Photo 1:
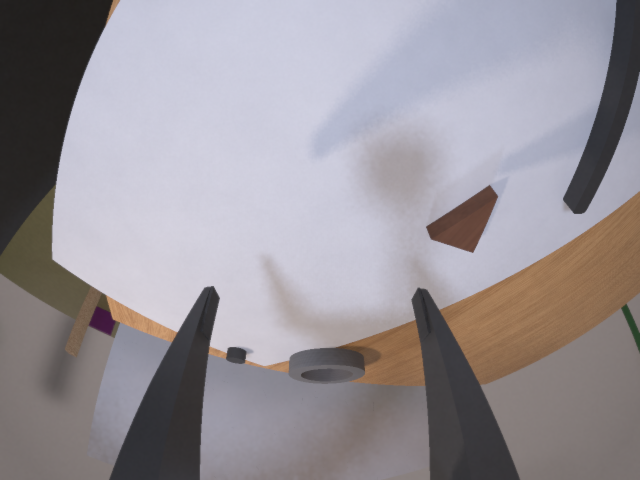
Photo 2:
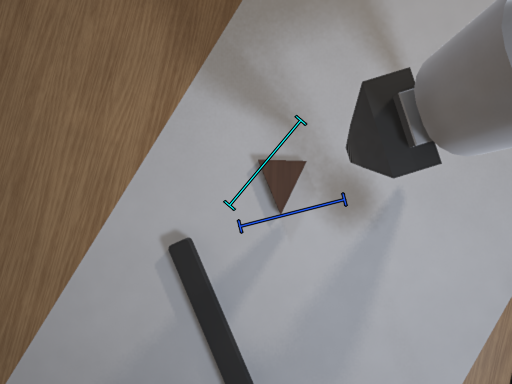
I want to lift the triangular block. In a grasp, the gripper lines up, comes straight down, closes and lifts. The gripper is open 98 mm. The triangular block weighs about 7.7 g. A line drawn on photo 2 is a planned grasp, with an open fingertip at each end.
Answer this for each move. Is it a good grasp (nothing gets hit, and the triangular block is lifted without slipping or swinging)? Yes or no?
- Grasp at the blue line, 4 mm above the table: Yes
